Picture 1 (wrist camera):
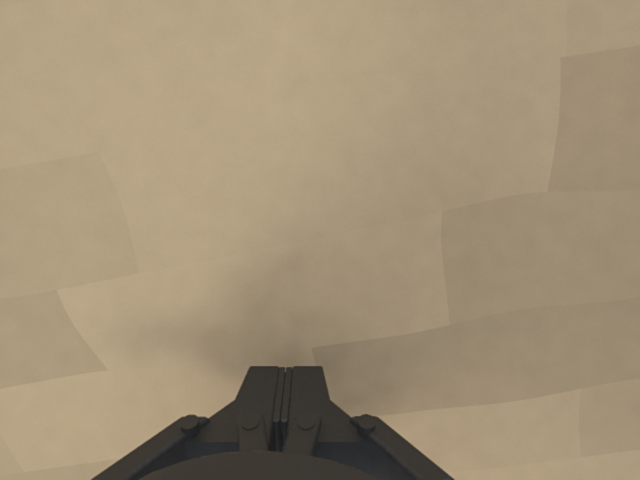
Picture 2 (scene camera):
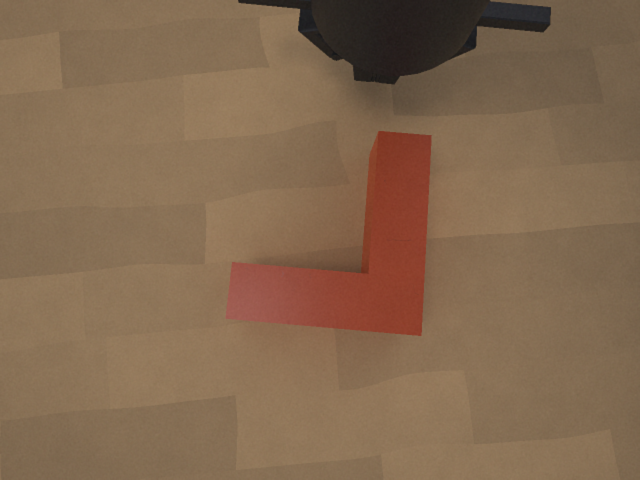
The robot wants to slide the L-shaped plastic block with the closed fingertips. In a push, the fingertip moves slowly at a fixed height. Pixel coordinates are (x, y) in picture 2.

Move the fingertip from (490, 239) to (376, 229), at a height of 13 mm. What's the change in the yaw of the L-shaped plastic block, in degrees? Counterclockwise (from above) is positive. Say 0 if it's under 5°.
17
